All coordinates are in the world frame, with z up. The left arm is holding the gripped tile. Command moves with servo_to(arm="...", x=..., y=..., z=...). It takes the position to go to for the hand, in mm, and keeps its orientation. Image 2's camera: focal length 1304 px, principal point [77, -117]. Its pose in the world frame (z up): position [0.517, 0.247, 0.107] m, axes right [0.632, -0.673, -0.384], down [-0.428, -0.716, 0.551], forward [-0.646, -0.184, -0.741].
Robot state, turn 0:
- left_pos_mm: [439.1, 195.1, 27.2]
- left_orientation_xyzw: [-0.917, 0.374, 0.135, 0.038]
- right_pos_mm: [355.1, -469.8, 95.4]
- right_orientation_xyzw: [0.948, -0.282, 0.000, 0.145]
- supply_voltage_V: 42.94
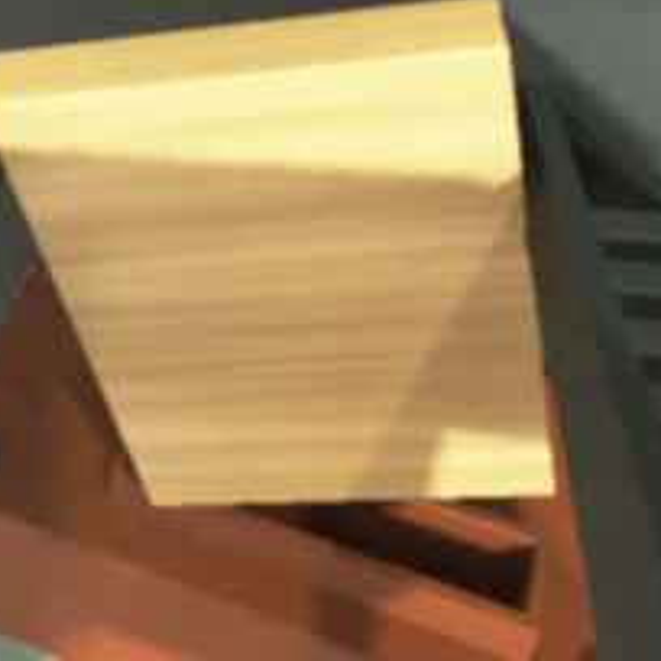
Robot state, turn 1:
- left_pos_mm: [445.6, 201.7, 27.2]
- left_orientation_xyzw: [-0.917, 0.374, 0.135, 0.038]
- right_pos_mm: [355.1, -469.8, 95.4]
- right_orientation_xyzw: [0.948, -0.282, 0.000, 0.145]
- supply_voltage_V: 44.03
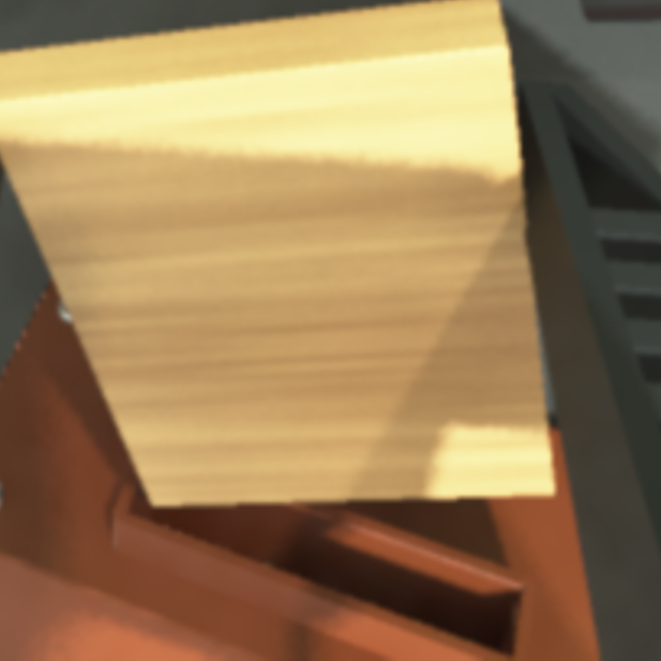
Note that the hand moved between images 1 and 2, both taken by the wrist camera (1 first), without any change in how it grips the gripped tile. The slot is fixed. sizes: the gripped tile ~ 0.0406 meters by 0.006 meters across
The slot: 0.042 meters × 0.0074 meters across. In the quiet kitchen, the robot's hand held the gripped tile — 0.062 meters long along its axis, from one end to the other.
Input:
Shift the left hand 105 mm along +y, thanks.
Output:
servo_to(arm="left", x=445.6, y=306.7, z=27.2)
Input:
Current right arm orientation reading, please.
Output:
[0.948, -0.282, 0.000, 0.145]
